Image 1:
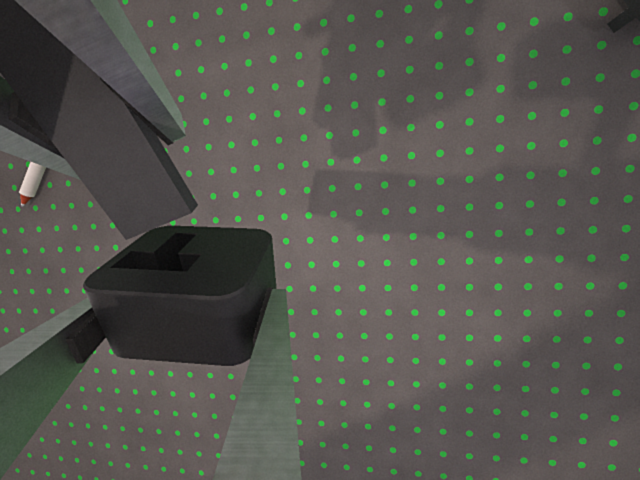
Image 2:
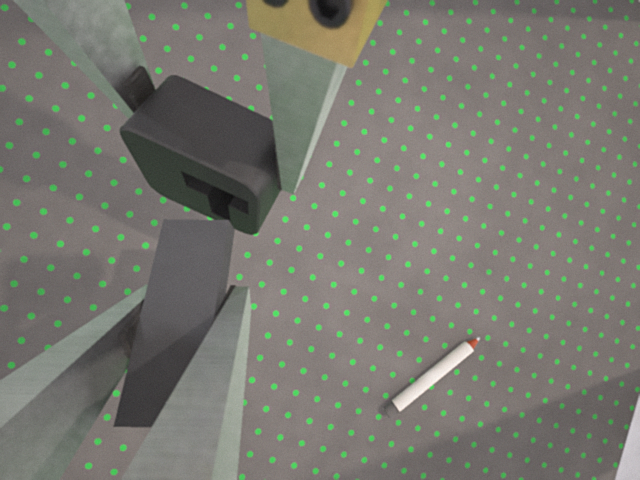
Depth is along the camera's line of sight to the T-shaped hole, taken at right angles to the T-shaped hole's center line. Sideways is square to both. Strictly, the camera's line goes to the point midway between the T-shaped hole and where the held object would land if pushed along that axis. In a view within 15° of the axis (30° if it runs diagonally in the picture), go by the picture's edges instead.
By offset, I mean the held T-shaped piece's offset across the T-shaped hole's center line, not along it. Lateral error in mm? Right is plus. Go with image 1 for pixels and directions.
3.1 mm

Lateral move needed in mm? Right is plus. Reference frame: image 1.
-3.1 mm

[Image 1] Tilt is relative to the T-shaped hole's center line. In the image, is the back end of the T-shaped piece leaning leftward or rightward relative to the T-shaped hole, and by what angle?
Leftward, 17°

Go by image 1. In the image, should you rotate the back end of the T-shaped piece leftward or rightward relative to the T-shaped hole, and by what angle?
Rightward, 17°

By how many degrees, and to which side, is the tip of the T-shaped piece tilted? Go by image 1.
17° to the right

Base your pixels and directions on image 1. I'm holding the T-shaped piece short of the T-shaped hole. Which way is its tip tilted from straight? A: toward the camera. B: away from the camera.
A

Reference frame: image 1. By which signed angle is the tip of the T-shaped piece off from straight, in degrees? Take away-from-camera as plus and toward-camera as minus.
-11°

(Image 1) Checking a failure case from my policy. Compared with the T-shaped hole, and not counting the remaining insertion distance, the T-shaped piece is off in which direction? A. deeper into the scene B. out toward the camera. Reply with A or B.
A

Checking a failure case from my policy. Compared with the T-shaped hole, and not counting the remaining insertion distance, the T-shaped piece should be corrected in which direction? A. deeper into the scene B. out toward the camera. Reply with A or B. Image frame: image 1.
B
